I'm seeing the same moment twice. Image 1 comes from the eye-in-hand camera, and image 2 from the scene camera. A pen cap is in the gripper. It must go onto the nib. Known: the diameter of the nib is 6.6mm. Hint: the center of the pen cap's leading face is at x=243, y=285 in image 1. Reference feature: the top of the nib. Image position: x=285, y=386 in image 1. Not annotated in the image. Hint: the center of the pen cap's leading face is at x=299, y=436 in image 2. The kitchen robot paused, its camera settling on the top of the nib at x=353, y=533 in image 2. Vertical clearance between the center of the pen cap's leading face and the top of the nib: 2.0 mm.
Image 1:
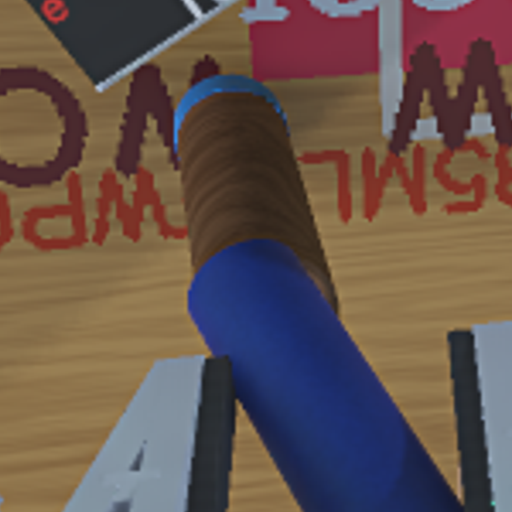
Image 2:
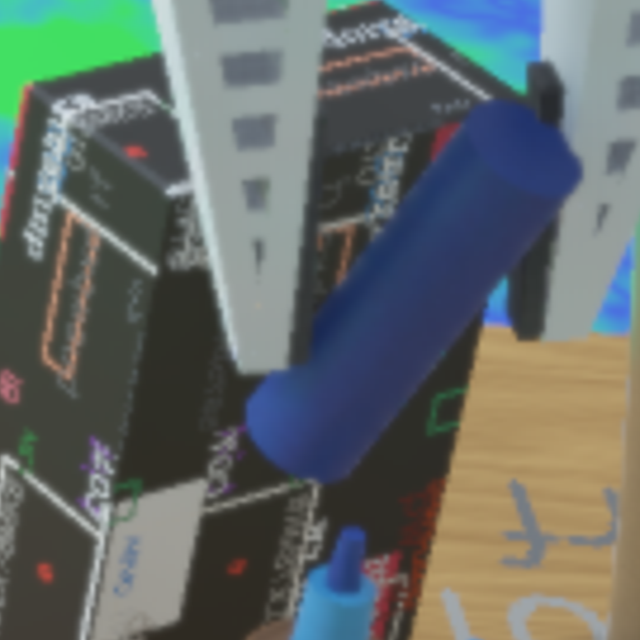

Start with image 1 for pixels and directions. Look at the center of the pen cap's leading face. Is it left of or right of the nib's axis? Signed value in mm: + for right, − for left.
-1.9
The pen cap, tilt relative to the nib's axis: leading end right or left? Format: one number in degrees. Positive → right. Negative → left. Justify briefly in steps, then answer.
Leading end at x=243, y=285
20 mm back along its center line: x=334, y=433
If it were straight, that would be at x=264, y=398
The difference has a component of 62.4 px right
At about 12.56 px/mm, that's 62.4 / 12.56 = 5.0 mm
Its back end leans asin(5.0 / 20) = 14° that way, so its leading end points left
=> -14
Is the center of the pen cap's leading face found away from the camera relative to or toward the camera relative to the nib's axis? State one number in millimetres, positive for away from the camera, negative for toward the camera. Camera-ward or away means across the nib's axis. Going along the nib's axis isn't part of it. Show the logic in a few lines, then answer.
Image 1: leading end at x=243, y=285, nib at x=285, y=386
Image 2: leading end at x=299, y=436, nib at x=353, y=533
Let g be the gap along the axis, d the offset away from image 1's camera, and s the offset to the right in image 1
s ≈ -1.9 mm
In image 1 it looks -9.6 mm out along the axis: 0.51 g + 0.86 d + 0.01 s = -9.6
In image 2 it looks 7.4 mm out along the axis: 0.84 g - 0.5 d + 0.2 s = 7.4
Solving: g = 1.9 mm, d = -12.3 mm
=> -12.3
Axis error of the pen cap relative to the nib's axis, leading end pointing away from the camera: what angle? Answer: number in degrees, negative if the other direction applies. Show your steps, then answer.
Leading end at x=243, y=285
20 mm back along its center line: x=334, y=433
If it were straight, that would be at x=264, y=398
The difference has a component of 57.9 px away from the camera
At about 10.55 px/mm, that's 57.9 / 10.55 = 5.5 mm
Its back end leans asin(5.5 / 20) = 16° that way, so its leading end points toward the camera
=> -16
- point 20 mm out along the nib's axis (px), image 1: x=310, y=505
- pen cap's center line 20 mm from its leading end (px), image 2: x=408, y=296
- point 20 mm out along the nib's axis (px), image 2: x=395, y=344
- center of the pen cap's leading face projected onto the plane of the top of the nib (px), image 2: x=295, y=455
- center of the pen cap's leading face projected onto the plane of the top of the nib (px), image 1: x=241, y=276
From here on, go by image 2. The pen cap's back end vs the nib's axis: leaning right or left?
right
